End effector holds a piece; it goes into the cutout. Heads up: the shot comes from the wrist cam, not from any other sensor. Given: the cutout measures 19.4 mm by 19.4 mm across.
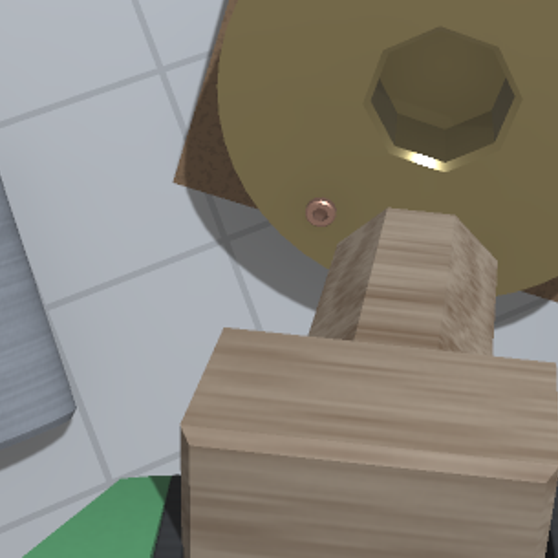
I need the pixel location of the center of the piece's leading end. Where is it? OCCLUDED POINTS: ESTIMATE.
(415, 280)
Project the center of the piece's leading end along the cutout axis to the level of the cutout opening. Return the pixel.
(420, 158)
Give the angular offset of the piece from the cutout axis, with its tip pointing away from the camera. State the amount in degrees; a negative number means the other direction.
1.2
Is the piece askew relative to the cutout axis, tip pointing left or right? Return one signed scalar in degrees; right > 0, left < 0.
4.2
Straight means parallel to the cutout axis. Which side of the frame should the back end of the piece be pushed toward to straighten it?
Right
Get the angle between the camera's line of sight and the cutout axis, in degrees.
24.3
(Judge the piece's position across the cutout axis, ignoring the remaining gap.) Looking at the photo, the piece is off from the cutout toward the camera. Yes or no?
No
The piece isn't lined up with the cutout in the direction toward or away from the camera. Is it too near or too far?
Too far
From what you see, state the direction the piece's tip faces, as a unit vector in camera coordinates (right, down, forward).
[0.03, -0.40, 0.91]
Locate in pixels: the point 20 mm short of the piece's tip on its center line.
(396, 385)
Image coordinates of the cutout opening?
(442, 101)
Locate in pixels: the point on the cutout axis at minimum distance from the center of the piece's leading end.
(442, 214)
